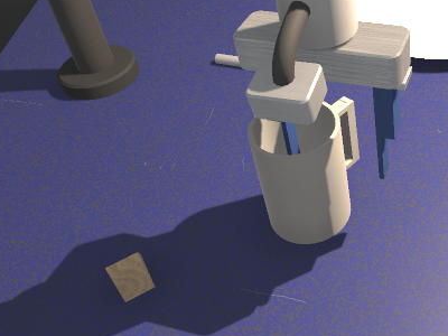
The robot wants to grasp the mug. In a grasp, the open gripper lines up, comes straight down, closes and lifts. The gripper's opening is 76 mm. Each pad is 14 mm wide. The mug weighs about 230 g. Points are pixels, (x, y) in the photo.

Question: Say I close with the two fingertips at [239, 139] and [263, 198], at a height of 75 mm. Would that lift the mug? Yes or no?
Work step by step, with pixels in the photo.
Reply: Way in: clear.
The fingers overlap it by 30 mm from their tips.
They only catch its edge, so the first finger pushes it aside.
Answer: No
